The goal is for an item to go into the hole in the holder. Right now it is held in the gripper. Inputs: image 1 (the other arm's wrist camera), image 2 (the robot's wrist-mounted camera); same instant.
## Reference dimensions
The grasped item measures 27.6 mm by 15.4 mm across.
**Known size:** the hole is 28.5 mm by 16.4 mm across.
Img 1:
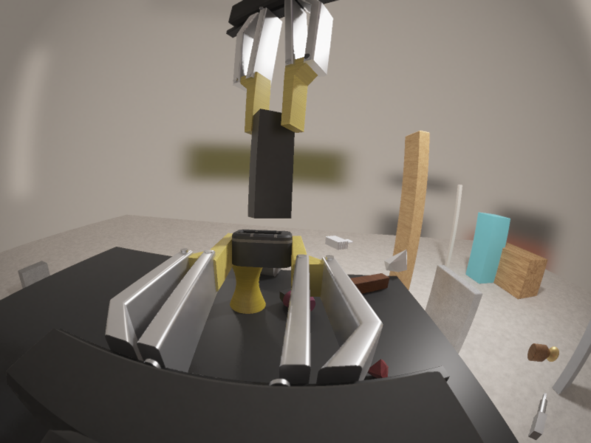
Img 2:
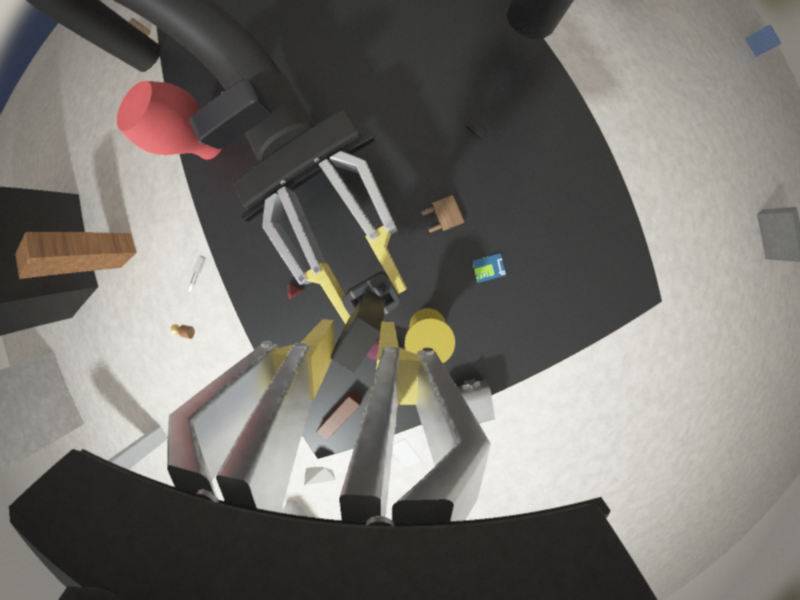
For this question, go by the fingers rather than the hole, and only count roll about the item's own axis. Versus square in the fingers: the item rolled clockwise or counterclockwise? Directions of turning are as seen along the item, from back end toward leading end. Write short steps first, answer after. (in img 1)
Across its leading end, its midline runs from (250, 217) to (286, 217)
Square in the fingers, that would run from (256, 218) to (280, 217)
So it's rolled about 32° clockwise
Answer: Clockwise
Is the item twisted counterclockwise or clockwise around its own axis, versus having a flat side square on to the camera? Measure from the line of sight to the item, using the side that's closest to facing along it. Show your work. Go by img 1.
Across its leading end, its midline runs from (250, 217) to (286, 217)
Square to the camera, that would run from (249, 217) to (288, 218)
So it's rolled about 22° counterclockwise
Answer: Counterclockwise
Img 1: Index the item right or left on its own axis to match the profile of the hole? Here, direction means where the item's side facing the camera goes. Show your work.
Across its leading end, its midline runs from (250, 217) to (286, 217)
Matched to the hole, that would run from (250, 216) to (288, 218)
So it's rolled about 26° right
Answer: Left
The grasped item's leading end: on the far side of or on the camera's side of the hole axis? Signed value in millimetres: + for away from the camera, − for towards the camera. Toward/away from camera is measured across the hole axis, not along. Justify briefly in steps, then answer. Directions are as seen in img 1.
Img 1: leading end at (269, 217), hole at (260, 232)
Img 2: leading end at (366, 309), hole at (373, 300)
Let g be the gap along the axis, d the offset away from img 1's camera, and s the offset to the right in img 1
s ≈ 5.7 mm
In img 1 it looks 10.4 mm out along the axis: 0.99 g + 0.13 d = 10.4
In img 2 it looks -2.9 mm across the axis (right is positive): 0.79 d - 0.62 s = -2.9
Solving: g = 10.4 mm, d = 0.8 mm
Answer: 0.8
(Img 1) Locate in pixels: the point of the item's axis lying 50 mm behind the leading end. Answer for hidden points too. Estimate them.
(272, 148)
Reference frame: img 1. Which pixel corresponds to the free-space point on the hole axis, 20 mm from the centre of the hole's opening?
(261, 203)
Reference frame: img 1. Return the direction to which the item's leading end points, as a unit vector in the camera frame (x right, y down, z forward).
[-0.04, 1.00, 0.08]
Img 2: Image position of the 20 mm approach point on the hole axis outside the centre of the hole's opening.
(371, 307)
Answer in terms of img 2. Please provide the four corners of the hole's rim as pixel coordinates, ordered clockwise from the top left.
(351, 300), (383, 282), (394, 300), (362, 318)
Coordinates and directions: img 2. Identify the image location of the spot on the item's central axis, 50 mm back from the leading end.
(359, 330)
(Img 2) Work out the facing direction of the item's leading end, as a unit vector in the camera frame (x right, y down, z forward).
[-0.02, -0.22, 0.98]
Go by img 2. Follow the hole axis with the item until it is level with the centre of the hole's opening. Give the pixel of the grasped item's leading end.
(367, 305)
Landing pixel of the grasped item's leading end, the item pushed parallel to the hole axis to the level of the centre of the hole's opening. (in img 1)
(268, 232)
